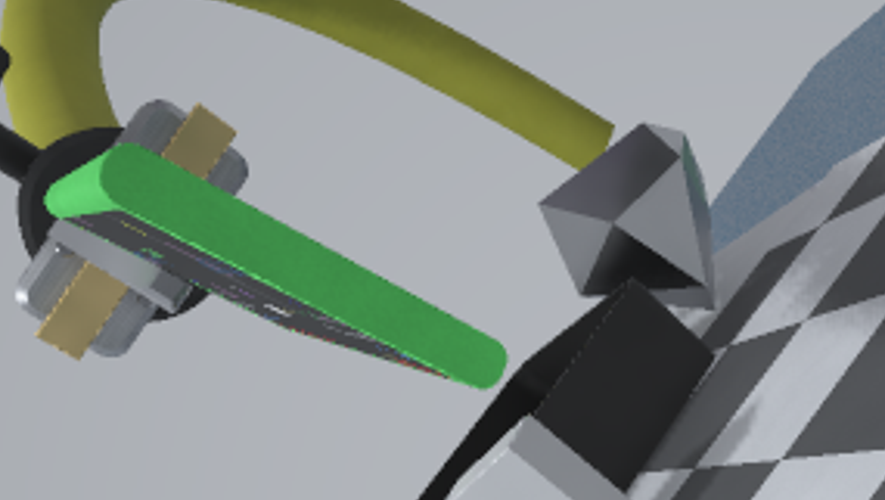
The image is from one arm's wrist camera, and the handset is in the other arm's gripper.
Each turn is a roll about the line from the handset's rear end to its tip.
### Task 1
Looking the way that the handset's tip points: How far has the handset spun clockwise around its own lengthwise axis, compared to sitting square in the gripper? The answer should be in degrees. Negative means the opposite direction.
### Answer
+8
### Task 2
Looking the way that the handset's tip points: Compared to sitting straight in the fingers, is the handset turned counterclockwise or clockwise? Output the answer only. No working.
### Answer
clockwise
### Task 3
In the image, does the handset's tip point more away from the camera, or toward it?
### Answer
toward
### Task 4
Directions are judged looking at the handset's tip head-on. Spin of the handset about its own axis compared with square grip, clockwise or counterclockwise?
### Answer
counterclockwise
